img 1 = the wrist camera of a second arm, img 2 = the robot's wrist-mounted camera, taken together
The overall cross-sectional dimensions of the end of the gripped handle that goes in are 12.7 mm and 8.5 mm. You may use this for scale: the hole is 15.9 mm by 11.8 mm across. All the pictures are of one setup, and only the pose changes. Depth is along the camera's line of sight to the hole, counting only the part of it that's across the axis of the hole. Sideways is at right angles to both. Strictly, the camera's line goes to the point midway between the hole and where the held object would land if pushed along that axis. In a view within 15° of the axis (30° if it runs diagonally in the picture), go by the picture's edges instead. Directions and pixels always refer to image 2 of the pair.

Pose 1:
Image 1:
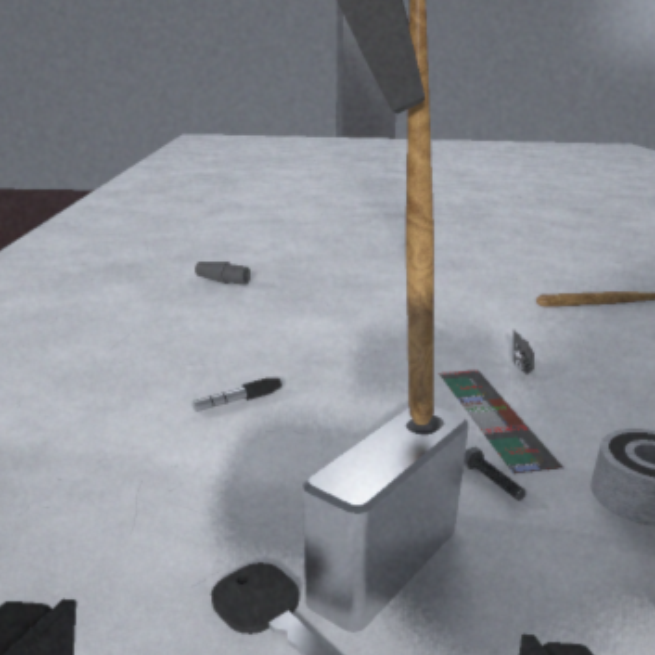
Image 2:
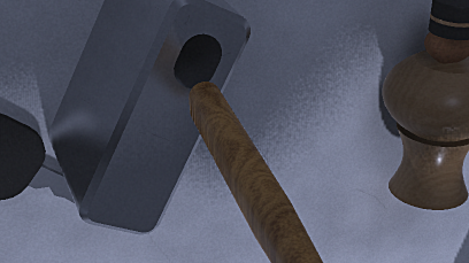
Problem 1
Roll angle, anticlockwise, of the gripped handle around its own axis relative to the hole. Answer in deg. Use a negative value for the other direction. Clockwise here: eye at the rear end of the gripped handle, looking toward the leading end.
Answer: +30.8
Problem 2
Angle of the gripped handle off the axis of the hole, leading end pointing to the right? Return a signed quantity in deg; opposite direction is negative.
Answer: +4.8
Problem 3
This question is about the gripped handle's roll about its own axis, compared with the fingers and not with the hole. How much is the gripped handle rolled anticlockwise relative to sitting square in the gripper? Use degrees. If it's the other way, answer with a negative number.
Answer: 0.0
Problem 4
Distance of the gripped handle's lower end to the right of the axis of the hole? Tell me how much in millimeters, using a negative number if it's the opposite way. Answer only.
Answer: -1.7
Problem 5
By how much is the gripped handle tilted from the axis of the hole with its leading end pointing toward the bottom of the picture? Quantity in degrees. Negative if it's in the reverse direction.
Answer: -0.2
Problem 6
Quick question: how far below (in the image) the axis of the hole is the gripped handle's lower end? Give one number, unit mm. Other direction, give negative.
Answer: +7.7
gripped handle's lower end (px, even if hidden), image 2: (201,97)
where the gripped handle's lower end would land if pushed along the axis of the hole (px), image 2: (194,88)

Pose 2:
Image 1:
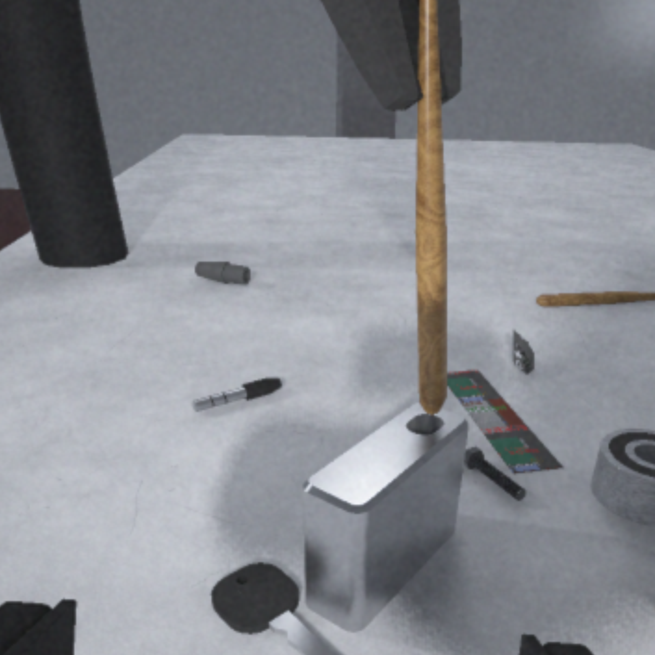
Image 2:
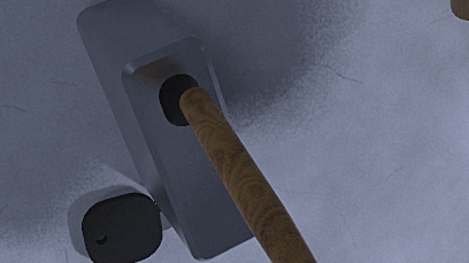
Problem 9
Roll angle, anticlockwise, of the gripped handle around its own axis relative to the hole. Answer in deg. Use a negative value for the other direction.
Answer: +12.5
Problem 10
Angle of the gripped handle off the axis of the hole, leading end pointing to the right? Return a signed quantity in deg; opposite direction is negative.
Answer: +6.2
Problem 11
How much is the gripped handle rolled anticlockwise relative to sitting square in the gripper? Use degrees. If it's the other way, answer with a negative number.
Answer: +24.7
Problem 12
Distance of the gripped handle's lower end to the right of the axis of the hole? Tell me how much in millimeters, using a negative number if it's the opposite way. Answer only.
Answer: +1.8
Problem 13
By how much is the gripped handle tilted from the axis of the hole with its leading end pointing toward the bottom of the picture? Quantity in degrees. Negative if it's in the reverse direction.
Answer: -1.4
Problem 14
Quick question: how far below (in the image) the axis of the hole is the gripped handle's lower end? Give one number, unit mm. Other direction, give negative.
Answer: -1.7
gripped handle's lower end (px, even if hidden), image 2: (195,101)
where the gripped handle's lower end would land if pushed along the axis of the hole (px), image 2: (187,93)

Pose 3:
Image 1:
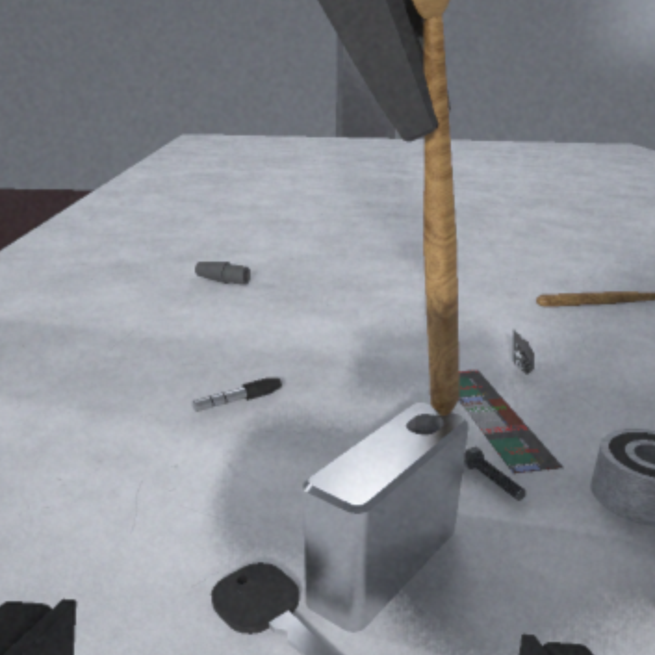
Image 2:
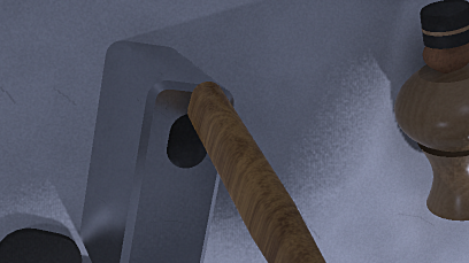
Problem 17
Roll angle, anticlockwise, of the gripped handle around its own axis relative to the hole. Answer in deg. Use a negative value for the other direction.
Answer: -1.5
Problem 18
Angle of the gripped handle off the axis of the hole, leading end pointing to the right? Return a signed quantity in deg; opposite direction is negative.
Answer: +4.9
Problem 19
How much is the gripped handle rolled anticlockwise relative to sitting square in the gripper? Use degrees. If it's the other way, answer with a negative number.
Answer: -19.2
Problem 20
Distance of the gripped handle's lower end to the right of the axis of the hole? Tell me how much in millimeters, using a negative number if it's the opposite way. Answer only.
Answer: +4.2
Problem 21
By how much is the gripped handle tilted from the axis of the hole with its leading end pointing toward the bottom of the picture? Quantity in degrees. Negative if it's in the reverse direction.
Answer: -7.8
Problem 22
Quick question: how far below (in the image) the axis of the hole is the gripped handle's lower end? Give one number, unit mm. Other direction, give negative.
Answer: -12.2
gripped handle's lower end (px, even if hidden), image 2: (201,97)
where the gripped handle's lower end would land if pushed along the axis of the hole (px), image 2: (200,96)

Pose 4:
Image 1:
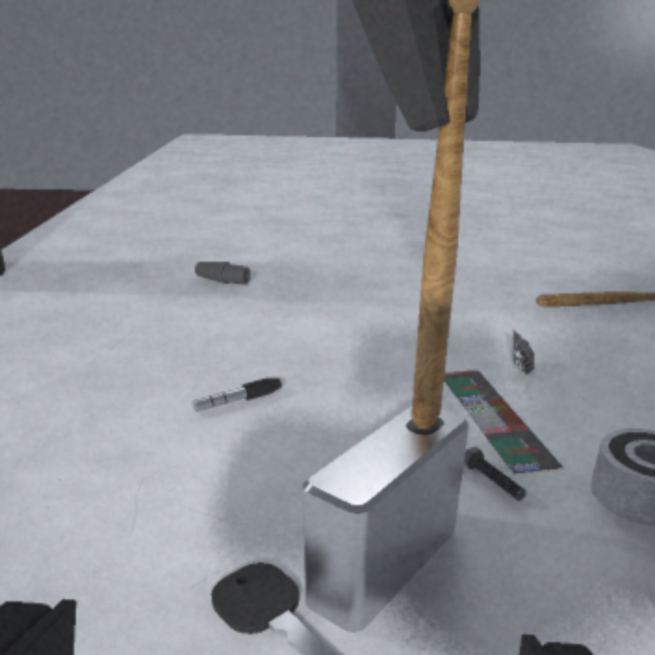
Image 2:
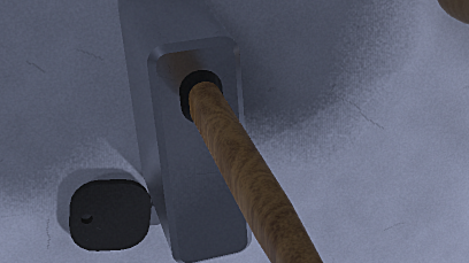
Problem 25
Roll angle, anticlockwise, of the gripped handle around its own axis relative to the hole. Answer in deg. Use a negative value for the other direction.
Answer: 0.0
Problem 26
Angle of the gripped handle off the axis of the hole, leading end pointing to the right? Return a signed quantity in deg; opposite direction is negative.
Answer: 0.0
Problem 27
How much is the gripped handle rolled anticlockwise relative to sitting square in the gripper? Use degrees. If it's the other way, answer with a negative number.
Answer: 0.0
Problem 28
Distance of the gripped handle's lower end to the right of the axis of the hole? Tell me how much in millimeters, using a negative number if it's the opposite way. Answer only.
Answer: 0.0
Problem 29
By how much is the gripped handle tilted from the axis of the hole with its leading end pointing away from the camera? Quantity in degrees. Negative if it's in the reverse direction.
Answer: 0.0
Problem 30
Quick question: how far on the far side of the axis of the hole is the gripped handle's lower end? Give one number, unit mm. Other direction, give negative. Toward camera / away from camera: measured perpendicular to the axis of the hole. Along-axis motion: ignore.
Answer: 0.0
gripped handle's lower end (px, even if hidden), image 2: (201,97)
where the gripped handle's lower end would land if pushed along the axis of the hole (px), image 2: (201,97)
